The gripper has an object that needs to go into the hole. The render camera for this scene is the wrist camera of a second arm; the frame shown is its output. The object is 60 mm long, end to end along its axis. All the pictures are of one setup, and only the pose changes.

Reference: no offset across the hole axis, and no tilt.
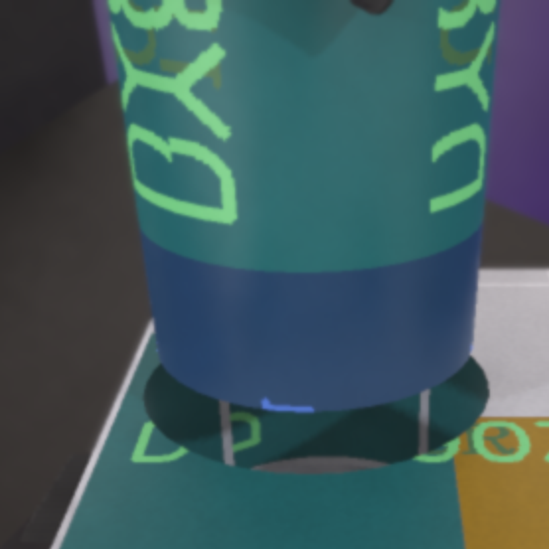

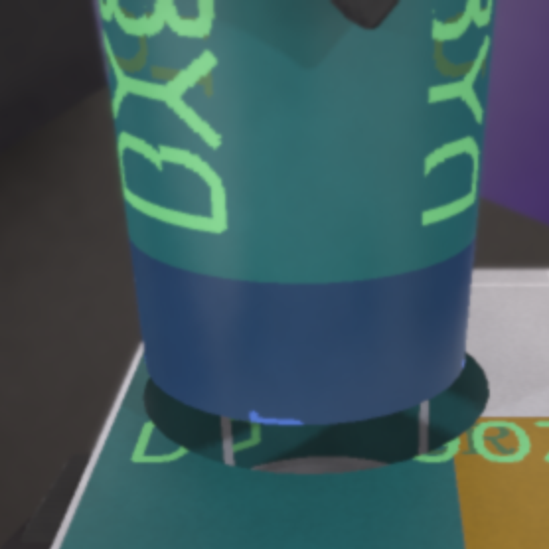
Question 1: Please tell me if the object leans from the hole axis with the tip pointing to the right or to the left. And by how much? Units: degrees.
Left, 1 degree
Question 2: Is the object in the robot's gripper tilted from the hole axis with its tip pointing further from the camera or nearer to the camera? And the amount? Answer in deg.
Nearer, 1 degree
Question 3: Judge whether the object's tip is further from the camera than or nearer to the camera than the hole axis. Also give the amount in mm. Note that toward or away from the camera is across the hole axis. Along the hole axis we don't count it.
Nearer, 1.9 mm
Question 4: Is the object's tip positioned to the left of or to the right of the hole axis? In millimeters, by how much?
Left, 1.2 mm
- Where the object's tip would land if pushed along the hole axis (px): (307, 391)

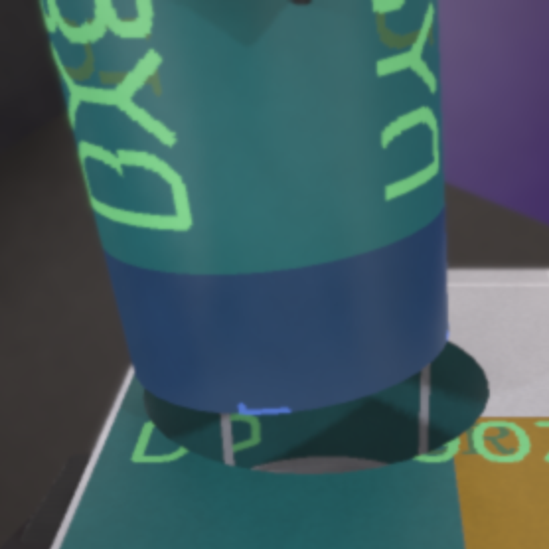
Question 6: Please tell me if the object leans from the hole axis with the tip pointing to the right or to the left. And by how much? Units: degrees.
Right, 5 degrees
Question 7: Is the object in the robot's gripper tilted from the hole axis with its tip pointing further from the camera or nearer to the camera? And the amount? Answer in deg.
Nearer, 1 degree
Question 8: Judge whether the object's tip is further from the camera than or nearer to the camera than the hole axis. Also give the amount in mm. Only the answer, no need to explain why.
Nearer, 0.7 mm
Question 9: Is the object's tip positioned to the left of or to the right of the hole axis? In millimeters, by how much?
Left, 2.9 mm
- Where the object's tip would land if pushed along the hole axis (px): (293, 386)

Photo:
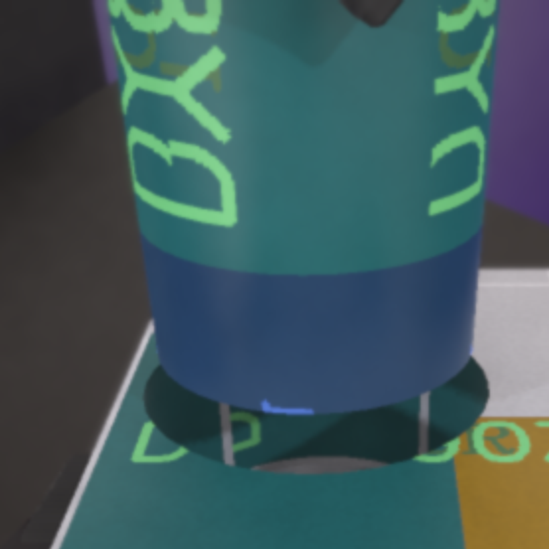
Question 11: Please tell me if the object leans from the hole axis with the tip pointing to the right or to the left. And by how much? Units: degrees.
0 degrees
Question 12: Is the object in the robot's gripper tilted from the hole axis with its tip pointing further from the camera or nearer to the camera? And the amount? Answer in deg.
0 degrees
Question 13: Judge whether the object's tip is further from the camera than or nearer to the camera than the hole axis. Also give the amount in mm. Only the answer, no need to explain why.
0.0 mm
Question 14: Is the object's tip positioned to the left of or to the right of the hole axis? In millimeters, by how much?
0.0 mm
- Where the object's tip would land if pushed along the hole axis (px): (317, 383)

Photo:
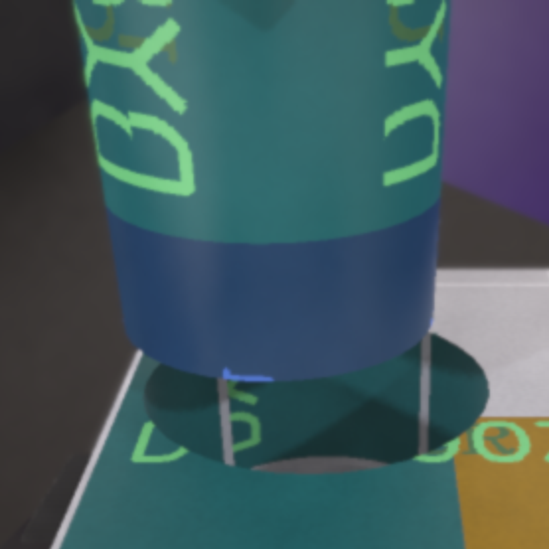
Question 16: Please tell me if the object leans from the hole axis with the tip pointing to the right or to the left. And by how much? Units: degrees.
0 degrees
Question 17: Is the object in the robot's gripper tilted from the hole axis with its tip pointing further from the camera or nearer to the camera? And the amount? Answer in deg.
0 degrees
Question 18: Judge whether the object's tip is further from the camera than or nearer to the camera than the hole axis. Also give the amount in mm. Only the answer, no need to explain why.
Further, 4.6 mm
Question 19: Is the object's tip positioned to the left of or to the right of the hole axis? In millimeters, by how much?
Left, 4.1 mm
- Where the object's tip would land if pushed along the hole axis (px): (283, 367)

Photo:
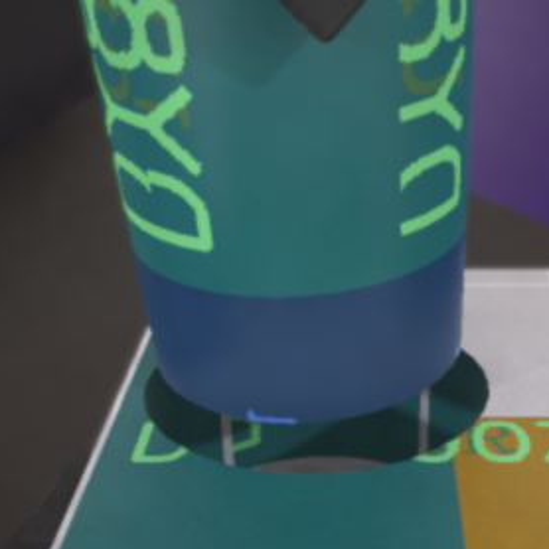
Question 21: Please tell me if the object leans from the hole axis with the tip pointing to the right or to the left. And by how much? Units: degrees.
Right, 2 degrees
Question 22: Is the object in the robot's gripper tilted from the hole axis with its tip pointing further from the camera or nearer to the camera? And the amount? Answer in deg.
Further, 4 degrees
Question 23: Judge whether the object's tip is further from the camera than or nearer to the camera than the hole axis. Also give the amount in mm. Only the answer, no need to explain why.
Further, 3.7 mm
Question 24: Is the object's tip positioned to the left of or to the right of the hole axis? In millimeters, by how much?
Left, 0.8 mm
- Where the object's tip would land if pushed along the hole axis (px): (310, 369)

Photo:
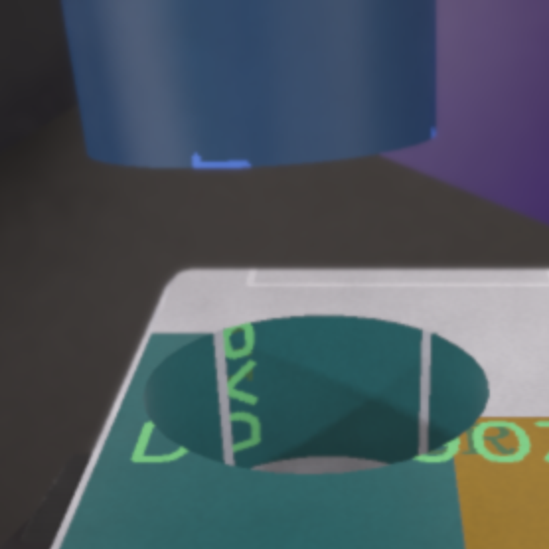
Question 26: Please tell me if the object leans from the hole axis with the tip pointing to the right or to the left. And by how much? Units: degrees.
Right, 2 degrees
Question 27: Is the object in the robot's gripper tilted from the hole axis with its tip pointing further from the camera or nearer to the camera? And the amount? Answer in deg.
Nearer, 7 degrees
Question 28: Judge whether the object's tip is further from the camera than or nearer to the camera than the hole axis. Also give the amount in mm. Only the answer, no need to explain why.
Further, 1.2 mm
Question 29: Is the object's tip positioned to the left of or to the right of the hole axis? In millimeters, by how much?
Left, 5.0 mm
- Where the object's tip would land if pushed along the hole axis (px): (276, 380)

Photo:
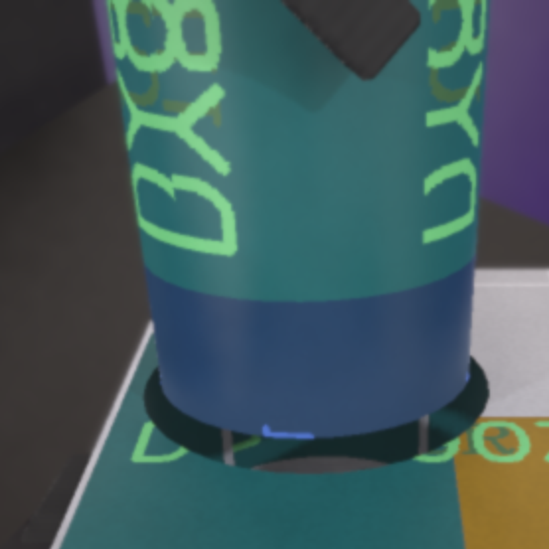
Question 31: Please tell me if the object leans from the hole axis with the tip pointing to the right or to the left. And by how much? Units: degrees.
Right, 1 degree
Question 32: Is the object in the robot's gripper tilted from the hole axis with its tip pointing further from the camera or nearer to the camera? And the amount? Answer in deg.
Nearer, 3 degrees
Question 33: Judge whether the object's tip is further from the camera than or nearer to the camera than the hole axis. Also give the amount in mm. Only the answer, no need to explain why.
Further, 1.0 mm
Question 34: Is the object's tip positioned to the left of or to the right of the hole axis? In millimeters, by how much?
Left, 0.1 mm
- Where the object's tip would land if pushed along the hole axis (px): (316, 379)
